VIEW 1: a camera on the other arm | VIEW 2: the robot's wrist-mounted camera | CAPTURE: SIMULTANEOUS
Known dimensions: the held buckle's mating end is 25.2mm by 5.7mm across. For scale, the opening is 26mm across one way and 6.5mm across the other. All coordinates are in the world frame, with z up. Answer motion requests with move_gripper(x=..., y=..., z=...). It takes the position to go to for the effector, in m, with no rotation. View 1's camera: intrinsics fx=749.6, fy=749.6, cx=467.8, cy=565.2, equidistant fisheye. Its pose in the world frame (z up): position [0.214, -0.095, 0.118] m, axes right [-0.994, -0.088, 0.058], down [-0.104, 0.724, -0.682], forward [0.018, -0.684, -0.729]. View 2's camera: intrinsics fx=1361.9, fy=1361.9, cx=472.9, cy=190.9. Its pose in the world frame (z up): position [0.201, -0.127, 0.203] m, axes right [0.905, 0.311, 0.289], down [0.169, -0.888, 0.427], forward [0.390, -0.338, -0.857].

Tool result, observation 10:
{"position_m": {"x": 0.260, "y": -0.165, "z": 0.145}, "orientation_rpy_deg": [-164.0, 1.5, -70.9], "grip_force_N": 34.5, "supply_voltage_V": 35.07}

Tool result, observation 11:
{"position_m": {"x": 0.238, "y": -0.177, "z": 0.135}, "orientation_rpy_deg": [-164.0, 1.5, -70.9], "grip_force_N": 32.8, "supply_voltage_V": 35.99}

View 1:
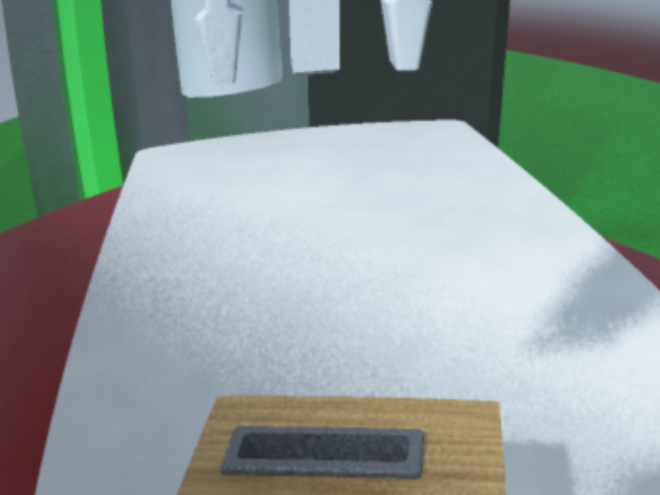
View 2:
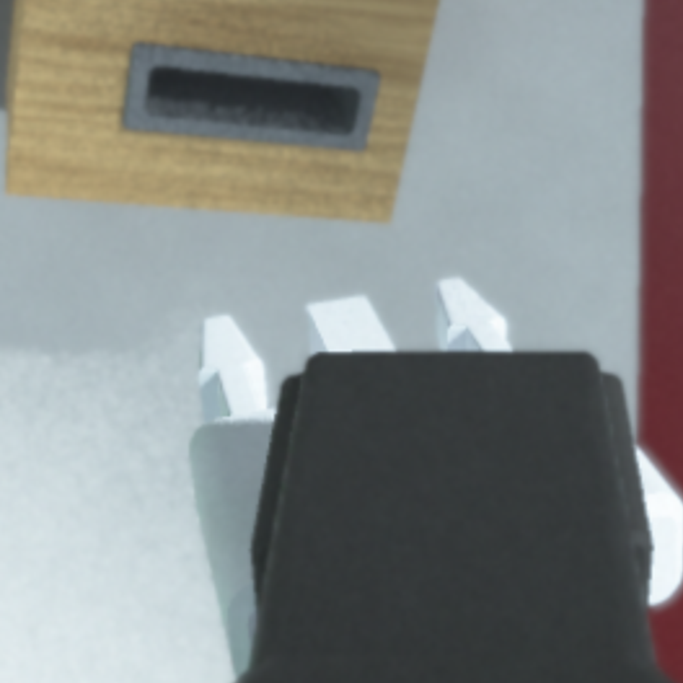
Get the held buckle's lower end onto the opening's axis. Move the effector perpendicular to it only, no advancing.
move_gripper(x=0.240, y=-0.178, z=0.135)

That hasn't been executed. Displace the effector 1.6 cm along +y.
move_gripper(x=0.238, y=-0.161, z=0.135)
